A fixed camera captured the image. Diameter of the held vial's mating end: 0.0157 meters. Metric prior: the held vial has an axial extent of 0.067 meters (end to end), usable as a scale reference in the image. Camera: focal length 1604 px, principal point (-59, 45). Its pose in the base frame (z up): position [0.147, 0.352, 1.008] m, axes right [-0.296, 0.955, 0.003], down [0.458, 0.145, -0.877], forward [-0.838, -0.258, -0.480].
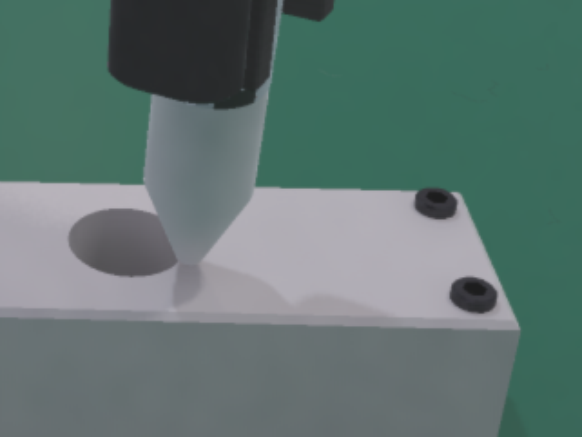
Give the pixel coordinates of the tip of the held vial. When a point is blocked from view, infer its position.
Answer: (189, 256)
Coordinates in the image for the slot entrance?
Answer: (126, 241)
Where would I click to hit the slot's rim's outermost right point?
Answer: (185, 247)
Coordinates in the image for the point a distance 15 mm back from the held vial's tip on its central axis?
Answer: (199, 177)
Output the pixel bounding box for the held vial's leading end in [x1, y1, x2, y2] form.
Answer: [176, 247, 202, 265]
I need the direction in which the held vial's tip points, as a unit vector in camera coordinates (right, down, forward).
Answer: [-0.01, 0.83, 0.56]
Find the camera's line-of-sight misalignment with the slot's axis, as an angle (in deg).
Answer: 55 deg
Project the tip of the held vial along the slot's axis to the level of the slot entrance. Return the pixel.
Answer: (188, 262)
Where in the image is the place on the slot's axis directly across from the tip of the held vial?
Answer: (127, 234)
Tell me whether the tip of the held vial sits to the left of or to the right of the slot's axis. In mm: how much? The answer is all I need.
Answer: right, 9.4 mm
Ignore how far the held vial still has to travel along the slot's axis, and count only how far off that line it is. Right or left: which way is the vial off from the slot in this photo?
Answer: It's off to the right.
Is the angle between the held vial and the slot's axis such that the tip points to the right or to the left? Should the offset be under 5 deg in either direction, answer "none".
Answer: none
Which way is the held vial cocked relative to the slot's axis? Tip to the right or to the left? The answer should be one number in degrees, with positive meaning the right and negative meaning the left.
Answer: -1
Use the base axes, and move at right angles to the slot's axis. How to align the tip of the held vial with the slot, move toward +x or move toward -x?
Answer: -x
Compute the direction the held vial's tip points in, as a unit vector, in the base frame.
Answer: [-0.09, -0.03, -1.00]
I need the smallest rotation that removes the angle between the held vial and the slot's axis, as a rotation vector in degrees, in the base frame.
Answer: [2, -5, 0]
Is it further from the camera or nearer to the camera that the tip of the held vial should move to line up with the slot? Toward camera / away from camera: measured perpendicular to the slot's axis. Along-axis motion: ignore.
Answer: further
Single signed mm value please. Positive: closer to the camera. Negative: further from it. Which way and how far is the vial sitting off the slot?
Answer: 3.9
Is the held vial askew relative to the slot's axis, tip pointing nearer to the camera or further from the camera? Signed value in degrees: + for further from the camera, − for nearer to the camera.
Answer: 6
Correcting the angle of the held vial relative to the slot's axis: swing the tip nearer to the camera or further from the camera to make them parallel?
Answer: nearer
